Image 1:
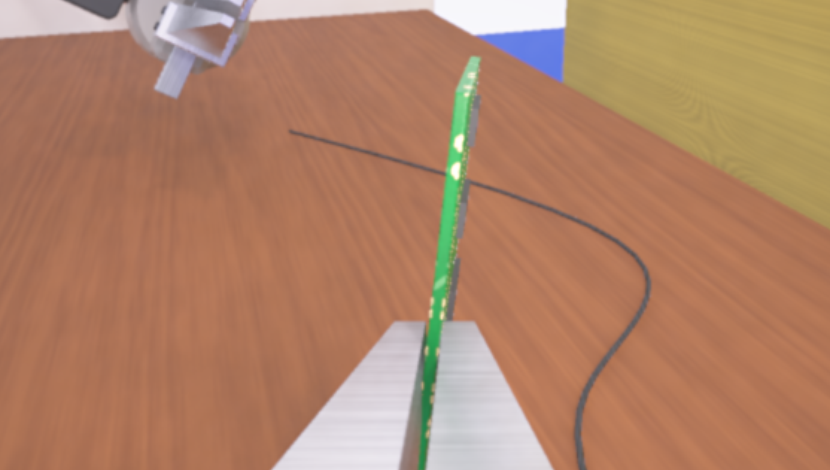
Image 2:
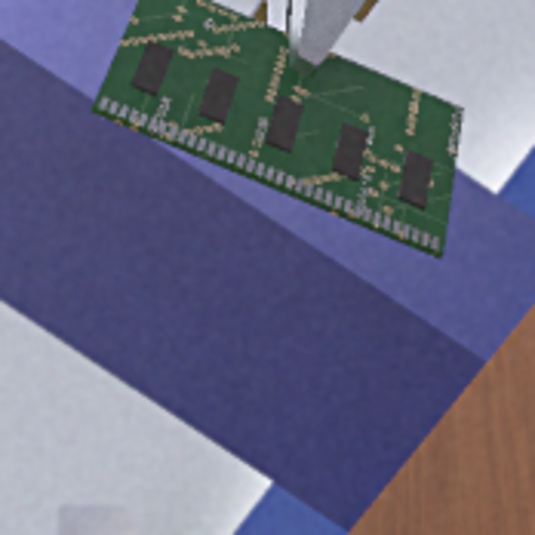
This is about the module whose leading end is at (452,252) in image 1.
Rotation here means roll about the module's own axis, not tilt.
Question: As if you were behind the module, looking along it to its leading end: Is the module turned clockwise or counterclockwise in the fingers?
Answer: Clockwise
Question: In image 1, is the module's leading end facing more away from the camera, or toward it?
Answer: Away
